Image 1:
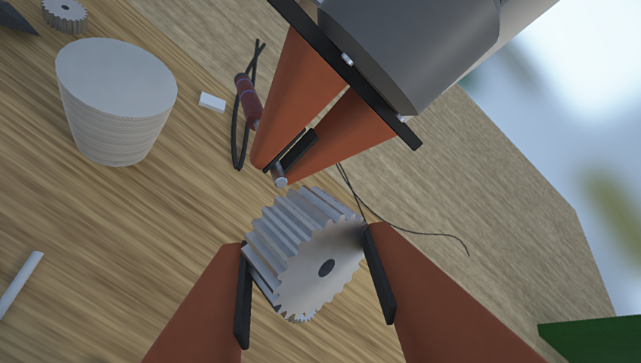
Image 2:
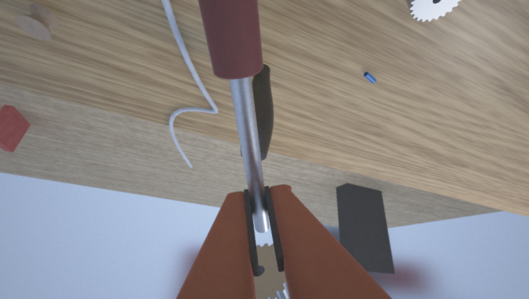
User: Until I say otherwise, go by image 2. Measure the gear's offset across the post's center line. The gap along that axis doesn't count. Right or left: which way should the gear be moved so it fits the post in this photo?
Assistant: right
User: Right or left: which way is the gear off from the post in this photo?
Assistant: It's off to the left.
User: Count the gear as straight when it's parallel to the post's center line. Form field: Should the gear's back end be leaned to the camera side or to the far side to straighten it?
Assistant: The back end should be leaned 17° to the far side.
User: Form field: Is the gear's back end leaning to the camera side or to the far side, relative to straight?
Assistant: The back end leans 17° to the camera side.
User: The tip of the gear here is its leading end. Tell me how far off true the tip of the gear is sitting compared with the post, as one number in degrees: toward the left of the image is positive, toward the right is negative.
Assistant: 12°
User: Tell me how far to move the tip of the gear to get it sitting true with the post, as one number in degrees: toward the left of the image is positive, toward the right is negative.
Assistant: -12°
